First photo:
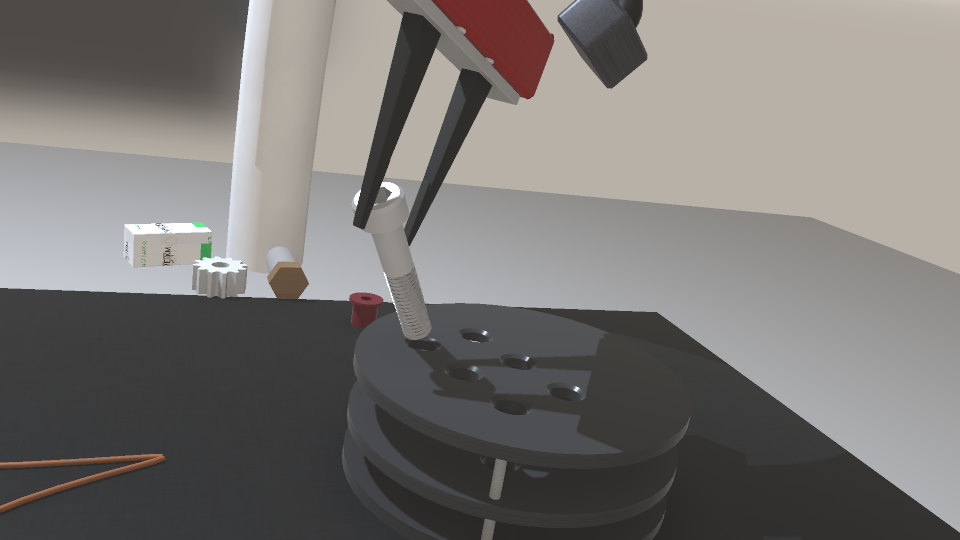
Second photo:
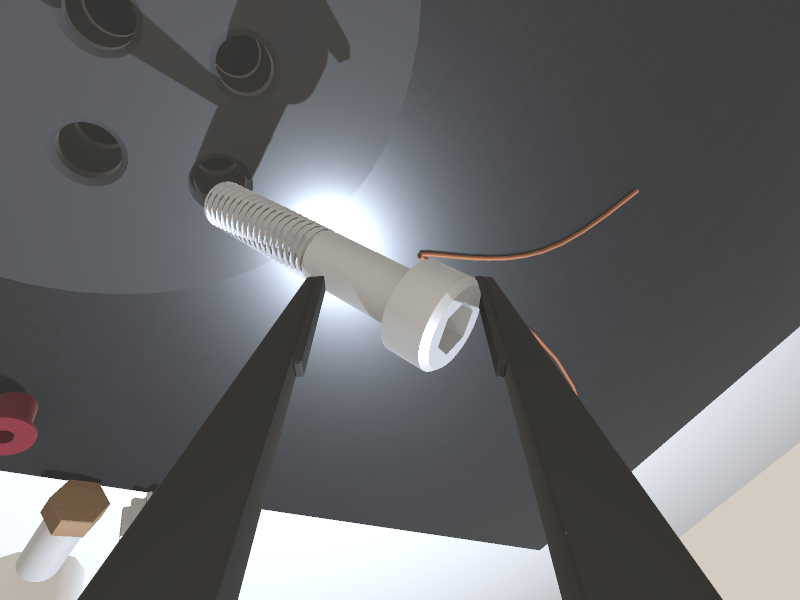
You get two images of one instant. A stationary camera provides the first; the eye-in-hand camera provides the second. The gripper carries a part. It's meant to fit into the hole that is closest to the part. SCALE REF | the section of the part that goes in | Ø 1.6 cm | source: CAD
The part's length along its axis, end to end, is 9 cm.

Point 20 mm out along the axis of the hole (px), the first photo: x=427, y=308
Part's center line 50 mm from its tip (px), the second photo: x=333, y=262
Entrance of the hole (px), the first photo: x=422, y=343
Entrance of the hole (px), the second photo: x=221, y=184
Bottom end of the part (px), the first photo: x=417, y=330
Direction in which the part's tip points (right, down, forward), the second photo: [-0.78, -0.42, 0.47]
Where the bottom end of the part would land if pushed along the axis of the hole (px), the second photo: x=223, y=197

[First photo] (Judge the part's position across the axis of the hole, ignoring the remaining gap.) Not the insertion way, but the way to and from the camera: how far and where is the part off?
2.5 mm too far from the camera

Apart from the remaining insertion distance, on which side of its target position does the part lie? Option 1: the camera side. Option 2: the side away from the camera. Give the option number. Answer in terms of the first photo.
2
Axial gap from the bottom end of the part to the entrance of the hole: 6.2 mm
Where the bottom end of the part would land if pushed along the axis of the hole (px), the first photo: x=416, y=340
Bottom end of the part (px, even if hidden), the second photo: x=224, y=204

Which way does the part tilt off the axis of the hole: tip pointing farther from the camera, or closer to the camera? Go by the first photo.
Farther

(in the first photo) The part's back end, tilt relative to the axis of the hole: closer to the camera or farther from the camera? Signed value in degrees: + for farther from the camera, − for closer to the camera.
-25
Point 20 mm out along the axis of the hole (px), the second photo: x=225, y=208

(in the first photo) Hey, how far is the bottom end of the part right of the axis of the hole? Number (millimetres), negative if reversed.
-3.8

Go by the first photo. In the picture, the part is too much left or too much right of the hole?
Too much left
